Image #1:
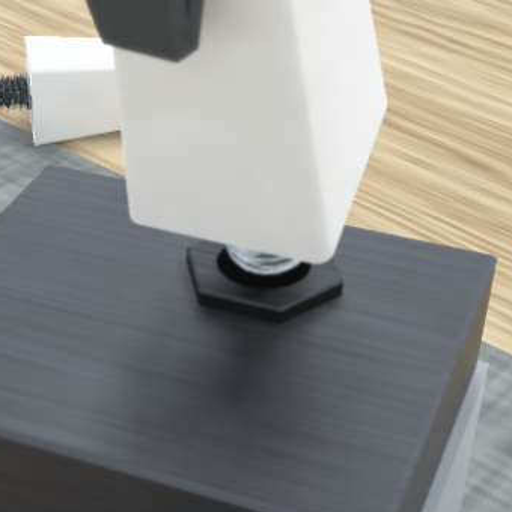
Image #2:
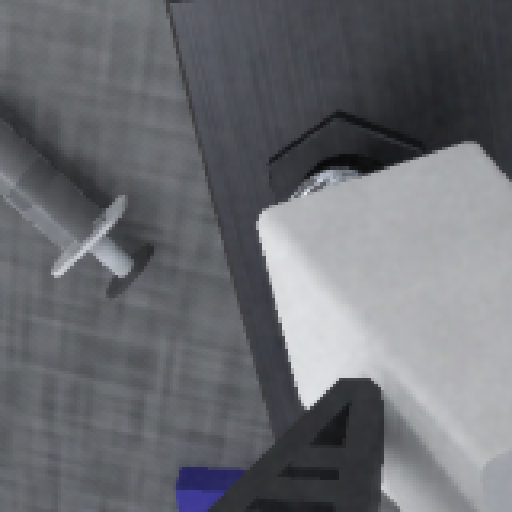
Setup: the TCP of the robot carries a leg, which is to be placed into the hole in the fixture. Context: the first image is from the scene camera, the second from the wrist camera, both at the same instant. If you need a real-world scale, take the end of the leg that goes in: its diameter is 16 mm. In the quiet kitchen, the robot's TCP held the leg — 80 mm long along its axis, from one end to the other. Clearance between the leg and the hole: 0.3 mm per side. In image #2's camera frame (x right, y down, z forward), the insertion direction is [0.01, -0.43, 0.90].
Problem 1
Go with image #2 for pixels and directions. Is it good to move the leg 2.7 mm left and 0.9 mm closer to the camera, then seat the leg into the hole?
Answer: No. That move goes the wrong way. Tilt the leg's back end 25° left and 10° farther from the camera, pivoting on its tip. Shift the leg 2.7 mm right and 0.9 mm closer to the camera. Then push it straight in.
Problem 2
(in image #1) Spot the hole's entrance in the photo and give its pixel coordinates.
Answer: (263, 262)
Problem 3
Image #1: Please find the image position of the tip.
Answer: (269, 238)
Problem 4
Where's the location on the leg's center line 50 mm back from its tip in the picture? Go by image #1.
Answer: (243, 50)
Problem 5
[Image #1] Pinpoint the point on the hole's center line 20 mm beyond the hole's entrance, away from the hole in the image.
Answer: (270, 162)
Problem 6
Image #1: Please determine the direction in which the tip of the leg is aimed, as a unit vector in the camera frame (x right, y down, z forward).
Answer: [0.21, 0.47, 0.86]
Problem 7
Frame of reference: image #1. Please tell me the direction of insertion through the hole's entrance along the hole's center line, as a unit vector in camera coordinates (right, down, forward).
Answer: [0.03, 0.80, 0.60]
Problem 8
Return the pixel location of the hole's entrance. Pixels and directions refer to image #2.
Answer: (351, 199)
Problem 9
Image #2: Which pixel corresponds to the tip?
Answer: (332, 212)
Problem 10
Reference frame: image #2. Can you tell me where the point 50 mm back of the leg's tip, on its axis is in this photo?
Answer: (470, 368)
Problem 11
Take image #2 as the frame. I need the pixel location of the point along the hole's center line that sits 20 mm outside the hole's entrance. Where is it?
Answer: (339, 266)
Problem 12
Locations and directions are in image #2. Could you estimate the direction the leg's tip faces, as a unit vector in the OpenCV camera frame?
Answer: [-0.43, -0.33, 0.84]
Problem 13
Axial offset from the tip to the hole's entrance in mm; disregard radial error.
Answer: 3.4 mm
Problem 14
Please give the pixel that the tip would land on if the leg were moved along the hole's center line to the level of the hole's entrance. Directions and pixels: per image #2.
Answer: (334, 201)
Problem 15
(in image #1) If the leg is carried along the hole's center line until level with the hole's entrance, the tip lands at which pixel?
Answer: (268, 254)
